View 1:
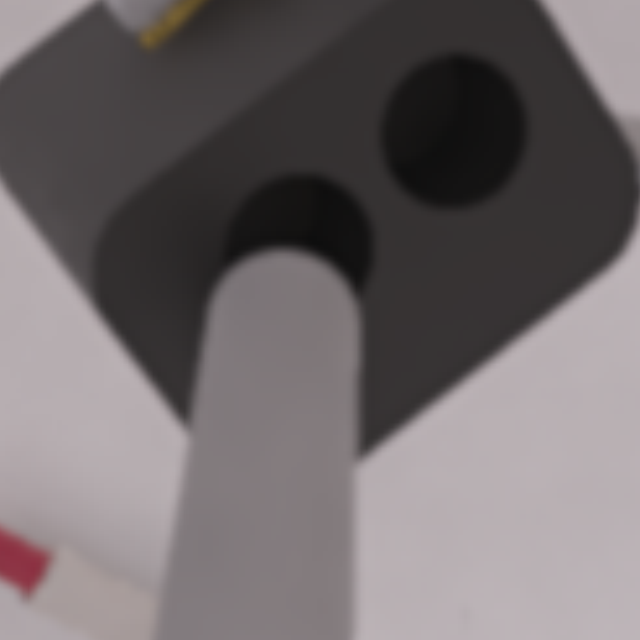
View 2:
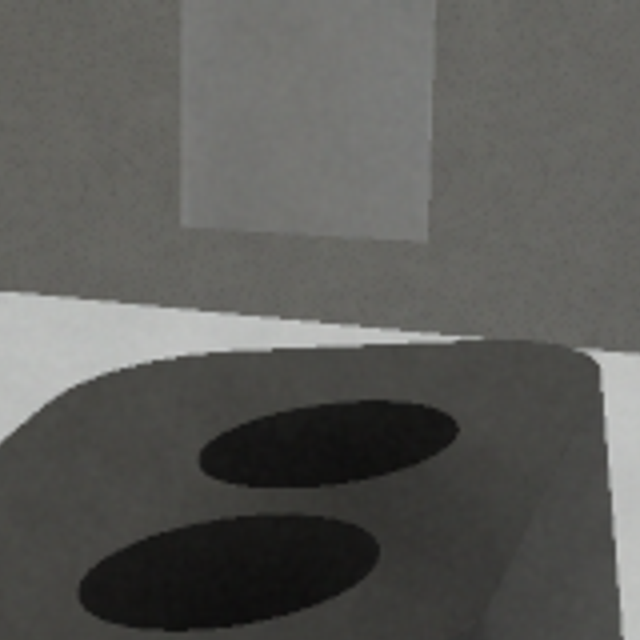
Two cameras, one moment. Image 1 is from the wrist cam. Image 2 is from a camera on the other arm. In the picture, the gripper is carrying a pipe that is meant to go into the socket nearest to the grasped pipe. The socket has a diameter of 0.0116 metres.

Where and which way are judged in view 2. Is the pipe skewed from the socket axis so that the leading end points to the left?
yes
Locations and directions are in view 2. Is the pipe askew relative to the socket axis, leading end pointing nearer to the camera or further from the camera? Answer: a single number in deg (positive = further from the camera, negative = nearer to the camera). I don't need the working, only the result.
-12
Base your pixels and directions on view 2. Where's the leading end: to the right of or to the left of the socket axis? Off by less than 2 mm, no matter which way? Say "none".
none
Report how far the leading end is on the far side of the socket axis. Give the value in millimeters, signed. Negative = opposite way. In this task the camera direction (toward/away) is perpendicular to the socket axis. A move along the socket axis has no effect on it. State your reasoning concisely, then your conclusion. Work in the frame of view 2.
View 2: leading end at (306, 234), socket at (328, 442)
View 1: leading end at (284, 325), socket at (300, 251)
Let g be the gap along the axis, d the offset away from view 2's camera, and s the offset to the right in view 2
s ≈ 0.4 mm
In view 2 it looks 8.9 mm out along the axis: 0.95 g + 0.3 d = 8.9
In view 1 it looks 4.7 mm across the axis (down is positive): 1.0 d + 0.1 s = 4.7
Solving: g = 7.9 mm, d = 4.7 mm
=> 4.7
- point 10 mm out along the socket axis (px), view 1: (334, 281)
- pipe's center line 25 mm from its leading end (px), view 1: (273, 443)
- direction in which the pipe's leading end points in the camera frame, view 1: [-0.06, -0.44, 0.90]
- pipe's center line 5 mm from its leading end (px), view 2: (308, 111)
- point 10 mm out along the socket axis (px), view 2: (291, 207)
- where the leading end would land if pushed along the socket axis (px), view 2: (333, 409)
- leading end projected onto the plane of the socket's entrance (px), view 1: (259, 299)
